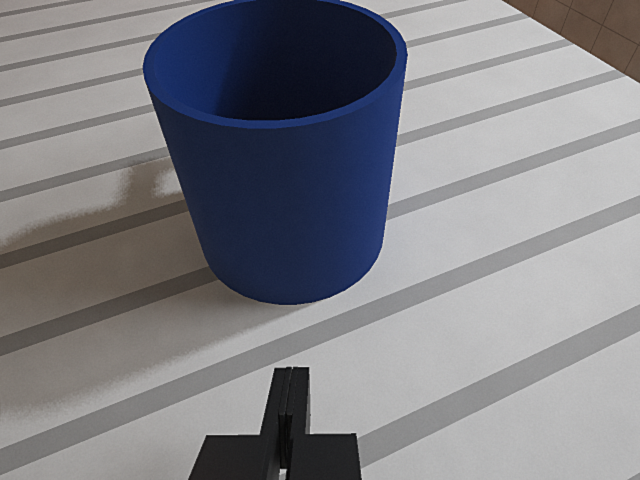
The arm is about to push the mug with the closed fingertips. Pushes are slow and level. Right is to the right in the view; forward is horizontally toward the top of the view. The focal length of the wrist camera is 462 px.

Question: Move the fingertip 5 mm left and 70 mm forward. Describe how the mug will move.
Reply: It slides along with almost no turn.
